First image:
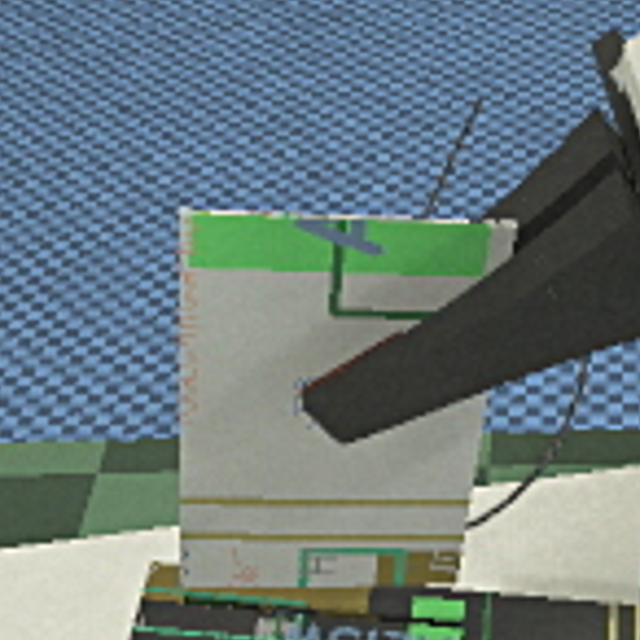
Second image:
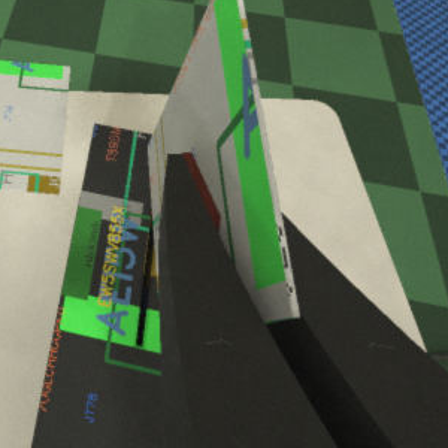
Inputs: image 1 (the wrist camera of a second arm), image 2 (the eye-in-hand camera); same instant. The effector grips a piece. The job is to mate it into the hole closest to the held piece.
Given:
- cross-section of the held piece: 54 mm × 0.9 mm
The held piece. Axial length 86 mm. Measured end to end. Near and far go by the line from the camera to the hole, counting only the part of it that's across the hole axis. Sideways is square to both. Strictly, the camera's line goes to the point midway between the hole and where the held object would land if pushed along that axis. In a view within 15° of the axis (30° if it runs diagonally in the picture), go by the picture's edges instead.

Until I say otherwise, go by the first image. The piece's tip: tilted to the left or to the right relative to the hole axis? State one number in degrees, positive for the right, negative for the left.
-4
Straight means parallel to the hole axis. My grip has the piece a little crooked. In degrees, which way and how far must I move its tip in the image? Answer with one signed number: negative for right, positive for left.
-4°
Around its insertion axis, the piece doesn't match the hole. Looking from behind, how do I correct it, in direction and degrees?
Clockwise by 11°
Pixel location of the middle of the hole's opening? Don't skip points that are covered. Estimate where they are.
[322, 610]
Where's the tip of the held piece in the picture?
[319, 585]
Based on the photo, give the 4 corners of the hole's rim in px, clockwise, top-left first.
[187, 594], [457, 619], [457, 626], [185, 601]
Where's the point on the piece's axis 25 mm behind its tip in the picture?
[327, 492]
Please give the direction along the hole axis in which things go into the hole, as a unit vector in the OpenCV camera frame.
[-0.07, 0.68, 0.73]
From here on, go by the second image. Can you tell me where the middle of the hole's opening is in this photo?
[151, 244]
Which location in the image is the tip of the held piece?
[155, 236]
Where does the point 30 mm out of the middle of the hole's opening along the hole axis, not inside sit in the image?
[171, 211]
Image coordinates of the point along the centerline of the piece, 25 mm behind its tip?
[172, 214]
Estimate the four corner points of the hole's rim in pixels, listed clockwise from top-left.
[157, 160], [163, 161], [143, 344], [136, 343]
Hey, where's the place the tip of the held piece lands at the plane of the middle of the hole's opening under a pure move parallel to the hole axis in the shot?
[151, 243]
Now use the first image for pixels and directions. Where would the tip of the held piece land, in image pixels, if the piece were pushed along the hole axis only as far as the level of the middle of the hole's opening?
[320, 610]
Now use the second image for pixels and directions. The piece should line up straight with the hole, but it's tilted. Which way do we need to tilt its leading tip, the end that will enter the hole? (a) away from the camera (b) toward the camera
b
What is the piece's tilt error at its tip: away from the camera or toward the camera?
The tip is off by 4° away from the camera.
